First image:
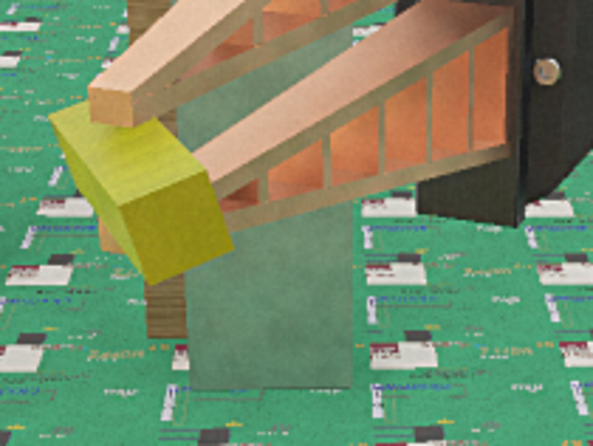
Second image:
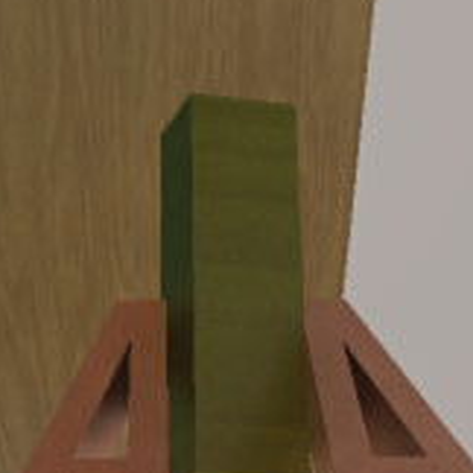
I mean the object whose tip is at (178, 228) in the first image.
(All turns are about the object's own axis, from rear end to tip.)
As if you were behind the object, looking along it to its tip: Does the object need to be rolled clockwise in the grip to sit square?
no
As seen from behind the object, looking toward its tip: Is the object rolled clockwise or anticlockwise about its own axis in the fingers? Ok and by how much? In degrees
clockwise, 16°
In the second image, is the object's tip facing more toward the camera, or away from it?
away
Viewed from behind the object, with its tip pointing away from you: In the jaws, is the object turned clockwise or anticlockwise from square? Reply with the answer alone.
clockwise
